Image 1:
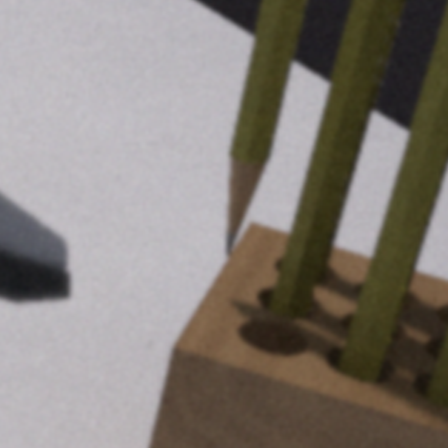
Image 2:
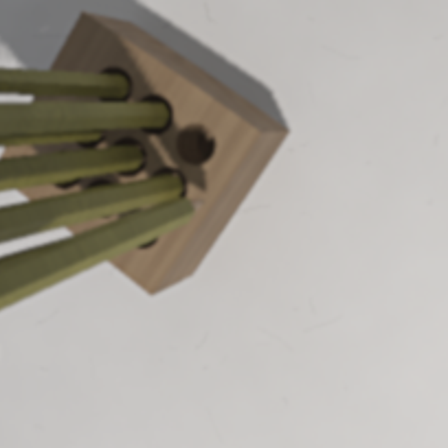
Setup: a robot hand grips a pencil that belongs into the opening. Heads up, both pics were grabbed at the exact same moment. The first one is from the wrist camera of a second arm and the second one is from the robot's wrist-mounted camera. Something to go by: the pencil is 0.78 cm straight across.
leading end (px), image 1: [227, 255]
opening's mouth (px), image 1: [272, 337]
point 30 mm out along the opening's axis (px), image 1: [317, 175]
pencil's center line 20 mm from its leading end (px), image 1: [251, 146]
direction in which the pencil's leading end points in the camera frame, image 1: [-0.16, 0.83, 0.54]
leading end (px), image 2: [202, 201]
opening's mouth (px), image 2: [195, 144]
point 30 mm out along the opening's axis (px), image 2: [159, 148]
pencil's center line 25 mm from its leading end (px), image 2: [173, 213]
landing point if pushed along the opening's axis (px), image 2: [210, 199]
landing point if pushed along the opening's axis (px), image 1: [217, 293]
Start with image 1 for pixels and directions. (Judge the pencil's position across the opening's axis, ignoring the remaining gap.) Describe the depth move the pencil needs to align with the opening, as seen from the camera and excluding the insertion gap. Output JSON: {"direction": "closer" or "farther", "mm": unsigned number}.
{"direction": "closer", "mm": 12.1}
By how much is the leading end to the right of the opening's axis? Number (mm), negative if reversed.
-11.4
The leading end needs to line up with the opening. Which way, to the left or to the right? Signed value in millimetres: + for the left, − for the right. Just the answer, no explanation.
-11.4
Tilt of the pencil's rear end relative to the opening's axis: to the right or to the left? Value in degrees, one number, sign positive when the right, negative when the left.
-1.3
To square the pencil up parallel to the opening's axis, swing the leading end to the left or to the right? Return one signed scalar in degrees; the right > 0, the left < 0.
-1.3
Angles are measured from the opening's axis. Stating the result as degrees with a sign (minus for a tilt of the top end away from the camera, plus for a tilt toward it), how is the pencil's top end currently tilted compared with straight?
-1.7°
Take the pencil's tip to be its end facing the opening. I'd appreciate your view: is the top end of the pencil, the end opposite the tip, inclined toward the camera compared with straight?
No
